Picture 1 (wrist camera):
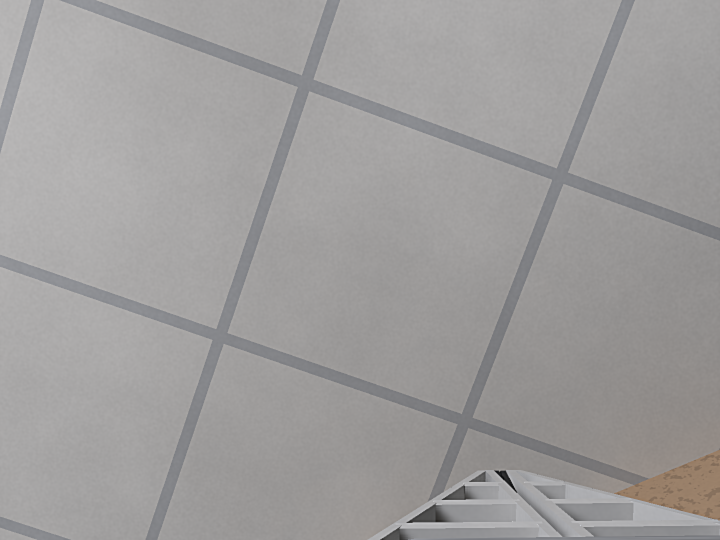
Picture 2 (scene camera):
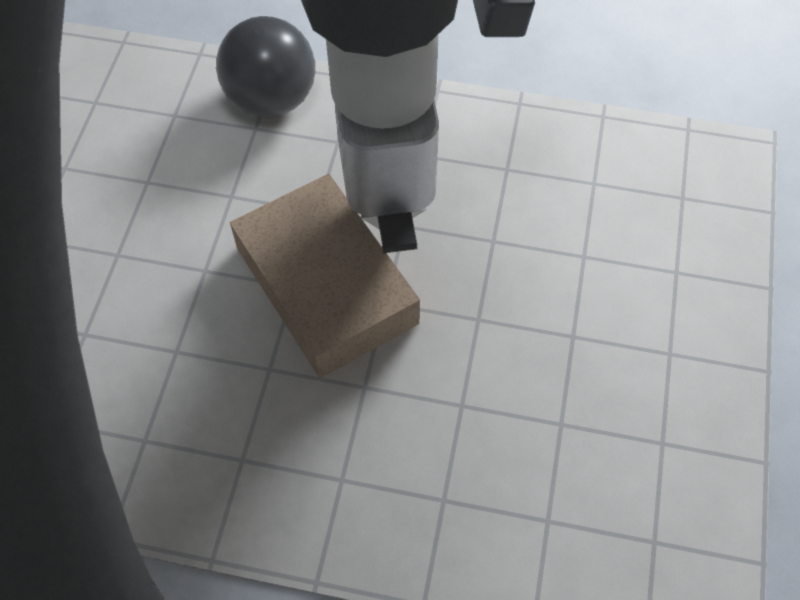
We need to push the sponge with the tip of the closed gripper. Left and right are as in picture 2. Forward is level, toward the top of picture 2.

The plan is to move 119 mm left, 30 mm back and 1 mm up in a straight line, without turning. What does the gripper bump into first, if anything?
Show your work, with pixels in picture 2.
Path of the gripper's tip: (387, 222) to (187, 263)
Height above the table: 14 mm to 15 mm
After 4 mm, a finger hits the sponge at (367, 227).
Answer: The sponge
